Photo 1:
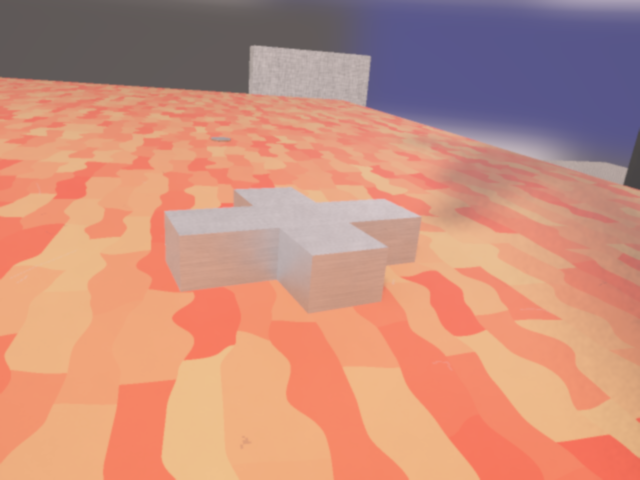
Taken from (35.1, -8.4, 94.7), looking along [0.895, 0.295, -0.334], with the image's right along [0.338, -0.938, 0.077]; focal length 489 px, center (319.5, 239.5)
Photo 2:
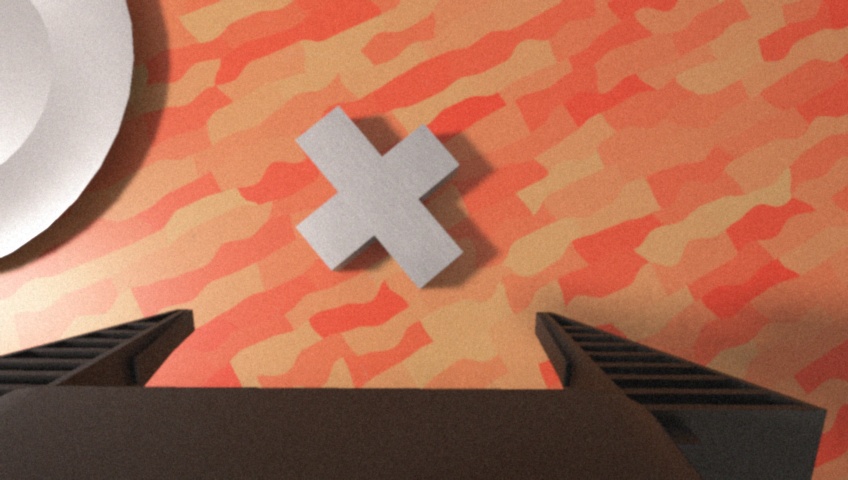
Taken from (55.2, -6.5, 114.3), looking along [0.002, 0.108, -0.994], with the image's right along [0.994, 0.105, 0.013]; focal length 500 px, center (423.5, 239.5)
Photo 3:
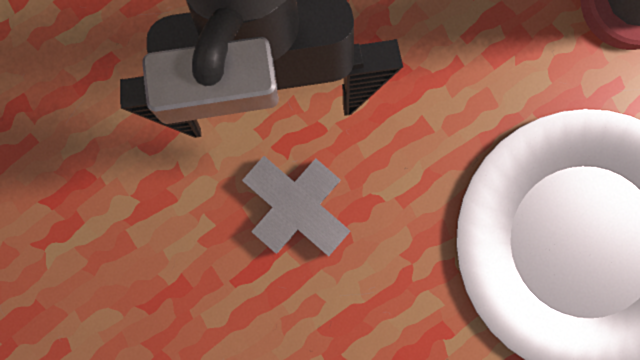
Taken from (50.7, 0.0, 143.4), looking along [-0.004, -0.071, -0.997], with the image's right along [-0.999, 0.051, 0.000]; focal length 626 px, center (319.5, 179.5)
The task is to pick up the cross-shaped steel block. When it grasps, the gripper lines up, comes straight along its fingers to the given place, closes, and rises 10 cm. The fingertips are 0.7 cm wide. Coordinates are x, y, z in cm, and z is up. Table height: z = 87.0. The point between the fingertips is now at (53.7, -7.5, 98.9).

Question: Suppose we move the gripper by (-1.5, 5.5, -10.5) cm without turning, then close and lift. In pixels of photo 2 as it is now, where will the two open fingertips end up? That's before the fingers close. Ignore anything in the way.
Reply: (271, 199) and (467, 201)

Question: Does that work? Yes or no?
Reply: Yes

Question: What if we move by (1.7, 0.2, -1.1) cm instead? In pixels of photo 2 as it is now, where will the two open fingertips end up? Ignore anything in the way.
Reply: (262, 316) and (579, 318)

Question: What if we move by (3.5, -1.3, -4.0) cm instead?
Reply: (328, 359) and (600, 361)

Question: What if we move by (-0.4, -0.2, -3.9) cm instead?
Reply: (227, 319) and (500, 322)

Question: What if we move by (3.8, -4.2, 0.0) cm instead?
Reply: (301, 478) and (651, 479)

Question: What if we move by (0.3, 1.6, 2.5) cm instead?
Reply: (173, 261) and (576, 265)

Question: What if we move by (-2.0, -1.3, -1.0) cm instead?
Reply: (140, 353) and (463, 355)

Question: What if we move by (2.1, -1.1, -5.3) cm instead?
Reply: (299, 346) and (553, 348)
